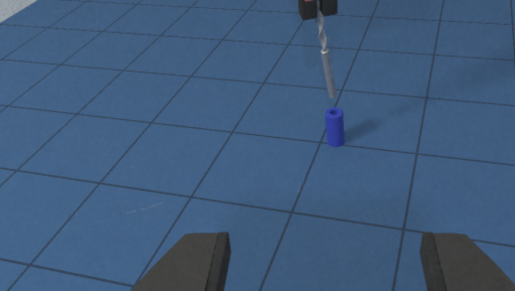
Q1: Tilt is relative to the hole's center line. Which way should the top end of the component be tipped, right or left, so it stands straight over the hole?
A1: It should be tipped right.

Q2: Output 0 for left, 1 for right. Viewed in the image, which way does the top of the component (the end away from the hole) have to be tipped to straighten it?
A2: 1

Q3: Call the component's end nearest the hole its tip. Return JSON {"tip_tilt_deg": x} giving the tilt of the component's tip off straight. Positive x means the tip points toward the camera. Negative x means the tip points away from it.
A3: {"tip_tilt_deg": -3}

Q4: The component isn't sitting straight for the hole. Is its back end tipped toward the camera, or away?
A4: Toward

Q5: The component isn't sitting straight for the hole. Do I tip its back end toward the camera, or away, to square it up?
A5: Away
